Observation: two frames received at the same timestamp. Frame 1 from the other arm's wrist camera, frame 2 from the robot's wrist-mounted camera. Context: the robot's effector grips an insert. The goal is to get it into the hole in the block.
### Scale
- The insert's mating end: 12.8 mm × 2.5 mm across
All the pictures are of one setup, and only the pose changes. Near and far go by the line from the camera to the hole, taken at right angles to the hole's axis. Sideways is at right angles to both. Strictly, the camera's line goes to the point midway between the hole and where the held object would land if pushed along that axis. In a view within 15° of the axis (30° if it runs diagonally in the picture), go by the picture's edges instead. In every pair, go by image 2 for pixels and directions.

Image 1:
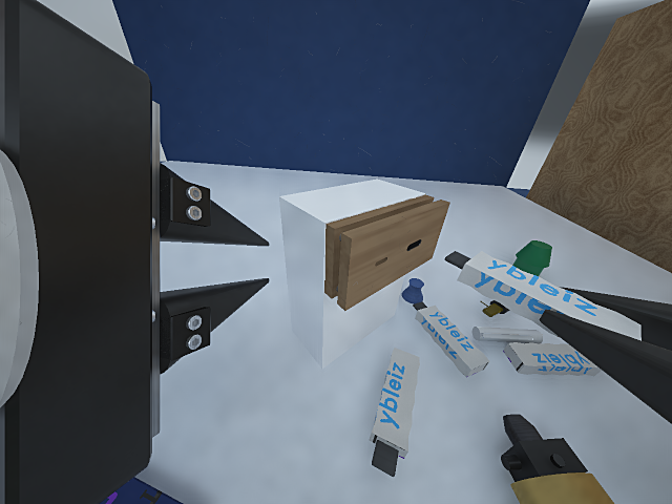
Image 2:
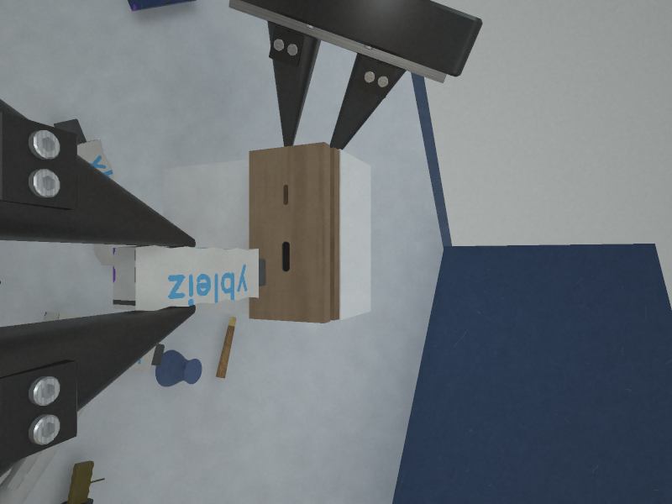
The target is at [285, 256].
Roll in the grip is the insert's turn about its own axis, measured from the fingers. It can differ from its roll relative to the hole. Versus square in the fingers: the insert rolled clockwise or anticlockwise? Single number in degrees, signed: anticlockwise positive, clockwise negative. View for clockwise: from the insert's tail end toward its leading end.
0
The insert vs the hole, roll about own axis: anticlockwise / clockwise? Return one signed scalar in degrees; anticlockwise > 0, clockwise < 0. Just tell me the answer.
0
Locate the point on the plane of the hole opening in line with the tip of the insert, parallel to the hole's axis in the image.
[285, 271]
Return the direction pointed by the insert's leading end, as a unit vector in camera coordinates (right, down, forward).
[0.45, 0.00, 0.89]

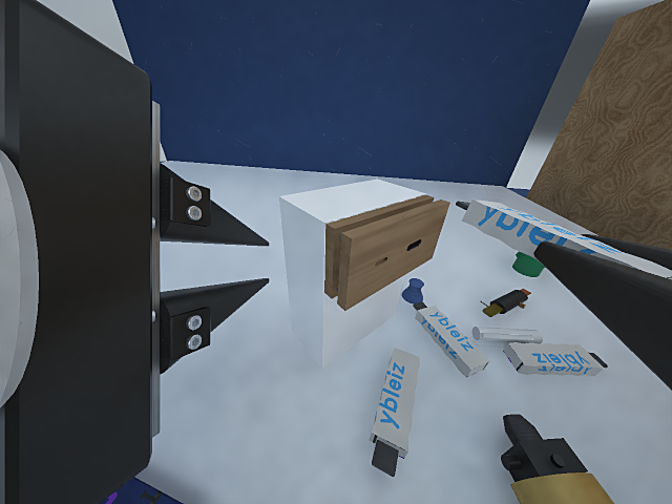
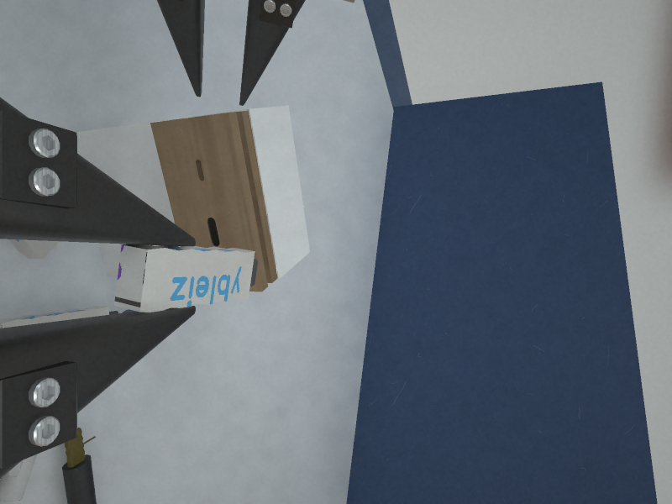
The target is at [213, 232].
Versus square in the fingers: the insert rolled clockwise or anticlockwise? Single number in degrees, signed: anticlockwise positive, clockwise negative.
-9
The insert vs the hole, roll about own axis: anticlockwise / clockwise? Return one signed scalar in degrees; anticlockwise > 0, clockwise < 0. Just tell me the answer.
-9
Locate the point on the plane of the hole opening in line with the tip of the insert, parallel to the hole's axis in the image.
[267, 262]
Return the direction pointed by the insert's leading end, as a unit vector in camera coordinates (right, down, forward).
[0.35, 0.00, 0.94]

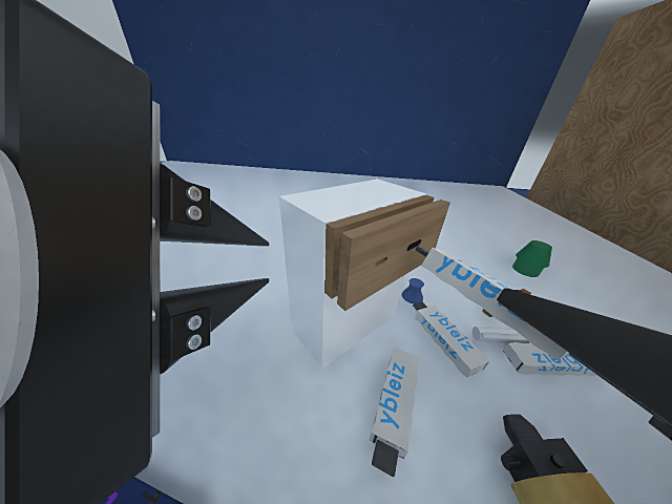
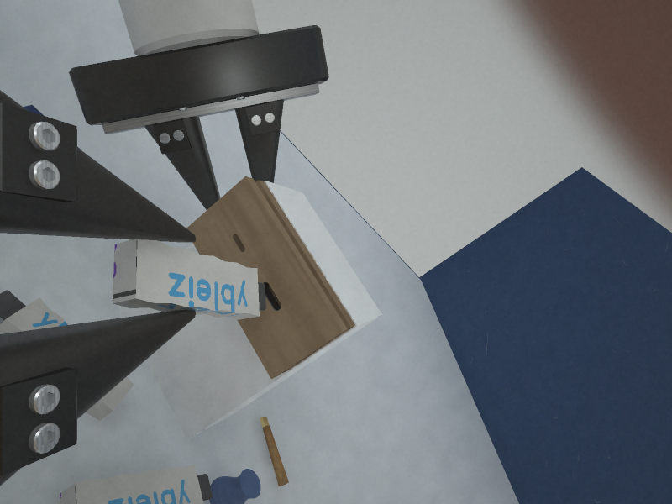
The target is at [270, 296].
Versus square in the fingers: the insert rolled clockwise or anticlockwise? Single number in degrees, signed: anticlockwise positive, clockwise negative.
11
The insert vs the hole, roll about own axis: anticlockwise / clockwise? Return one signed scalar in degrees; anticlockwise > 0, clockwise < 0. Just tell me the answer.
-24
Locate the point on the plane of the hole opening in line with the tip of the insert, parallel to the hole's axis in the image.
[269, 296]
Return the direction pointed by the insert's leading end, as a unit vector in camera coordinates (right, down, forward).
[0.45, 0.18, 0.87]

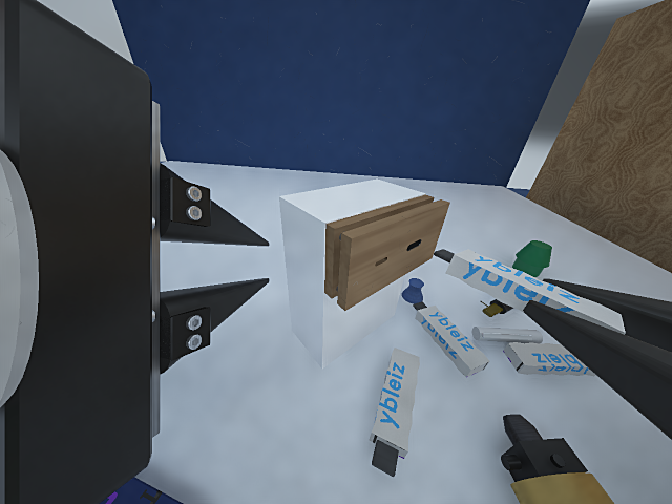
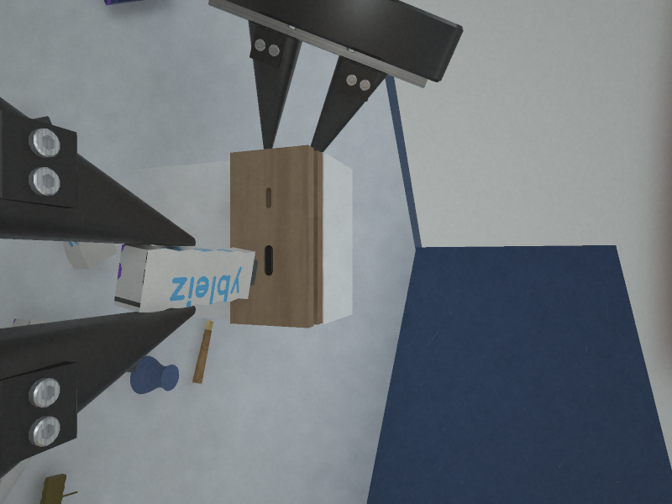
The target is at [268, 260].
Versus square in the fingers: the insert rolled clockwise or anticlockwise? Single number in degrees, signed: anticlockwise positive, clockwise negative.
-10
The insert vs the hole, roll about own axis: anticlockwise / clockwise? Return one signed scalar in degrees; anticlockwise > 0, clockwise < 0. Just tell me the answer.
-10
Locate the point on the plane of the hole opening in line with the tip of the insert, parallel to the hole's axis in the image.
[268, 271]
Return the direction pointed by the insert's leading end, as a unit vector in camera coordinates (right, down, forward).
[0.35, 0.00, 0.94]

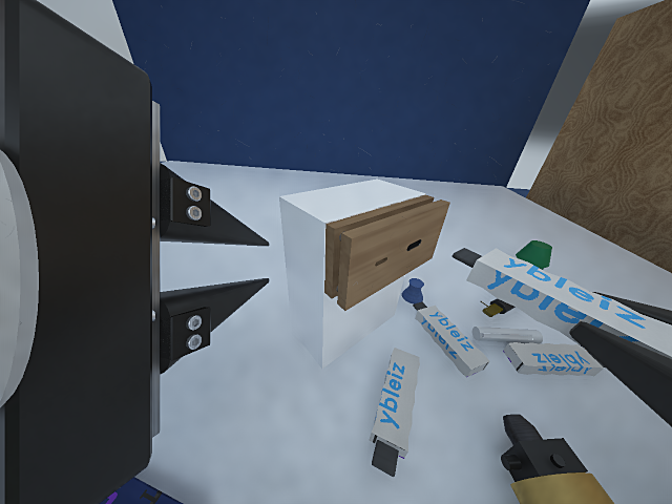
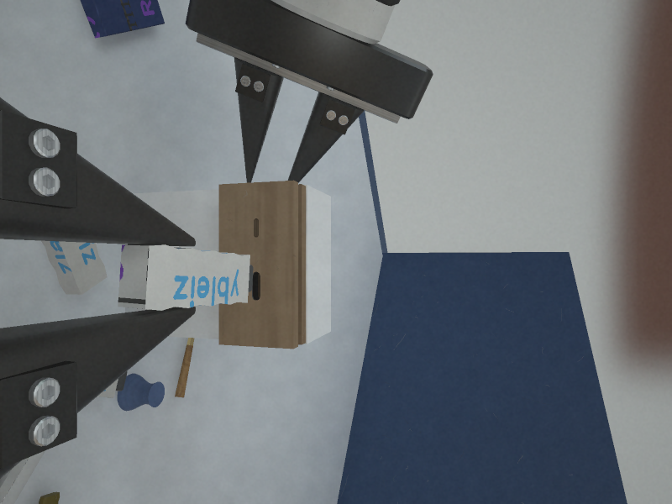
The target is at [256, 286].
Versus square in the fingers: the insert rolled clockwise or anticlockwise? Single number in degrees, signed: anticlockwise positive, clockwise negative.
-2
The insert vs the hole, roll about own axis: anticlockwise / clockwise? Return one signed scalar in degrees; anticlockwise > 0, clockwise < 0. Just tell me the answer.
-2
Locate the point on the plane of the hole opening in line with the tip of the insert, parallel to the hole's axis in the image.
[273, 276]
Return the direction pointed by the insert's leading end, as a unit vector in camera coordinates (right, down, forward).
[0.31, 0.04, 0.95]
